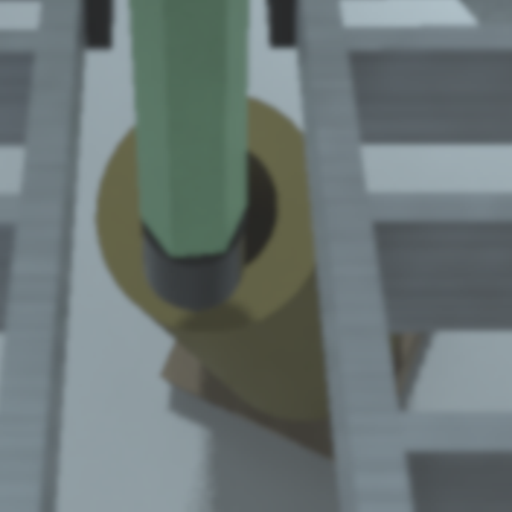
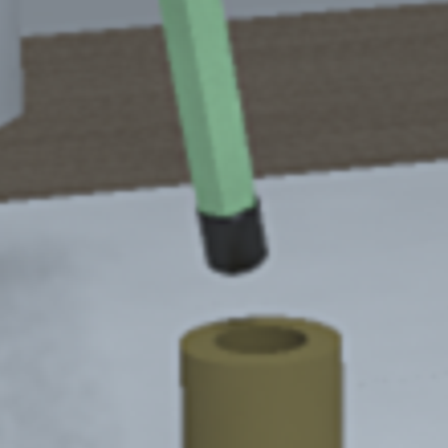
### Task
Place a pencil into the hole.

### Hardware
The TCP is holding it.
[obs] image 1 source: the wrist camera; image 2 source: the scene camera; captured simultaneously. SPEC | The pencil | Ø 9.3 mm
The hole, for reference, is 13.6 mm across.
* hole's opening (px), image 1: (210, 207)
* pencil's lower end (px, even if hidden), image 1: (193, 267)
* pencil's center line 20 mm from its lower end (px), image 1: (192, 159)
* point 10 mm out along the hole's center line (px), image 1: (187, 180)
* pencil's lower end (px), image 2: (238, 262)
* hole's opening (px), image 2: (260, 340)
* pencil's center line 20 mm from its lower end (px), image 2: (216, 144)
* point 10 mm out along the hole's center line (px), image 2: (259, 273)
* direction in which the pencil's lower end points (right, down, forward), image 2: [0.13, 0.85, 0.52]
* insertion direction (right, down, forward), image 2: [0.02, 0.97, 0.26]
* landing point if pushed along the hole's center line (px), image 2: (239, 325)
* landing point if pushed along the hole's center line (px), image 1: (215, 290)

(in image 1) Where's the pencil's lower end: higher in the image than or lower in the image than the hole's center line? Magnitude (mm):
7.9 mm lower

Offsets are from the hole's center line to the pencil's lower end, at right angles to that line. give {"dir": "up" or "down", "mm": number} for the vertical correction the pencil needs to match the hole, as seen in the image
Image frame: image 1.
{"dir": "up", "mm": 7.9}

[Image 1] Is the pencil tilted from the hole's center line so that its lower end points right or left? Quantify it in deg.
12 degrees left

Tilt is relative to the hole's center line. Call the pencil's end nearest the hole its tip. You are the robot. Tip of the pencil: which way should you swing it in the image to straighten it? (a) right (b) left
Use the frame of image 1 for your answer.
a

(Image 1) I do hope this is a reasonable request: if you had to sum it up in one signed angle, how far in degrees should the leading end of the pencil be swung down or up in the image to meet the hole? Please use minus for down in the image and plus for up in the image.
+13°

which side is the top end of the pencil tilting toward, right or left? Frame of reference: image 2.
left

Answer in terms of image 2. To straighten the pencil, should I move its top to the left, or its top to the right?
Top to the right

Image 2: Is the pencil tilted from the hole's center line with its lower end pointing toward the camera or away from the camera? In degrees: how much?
16 degrees away
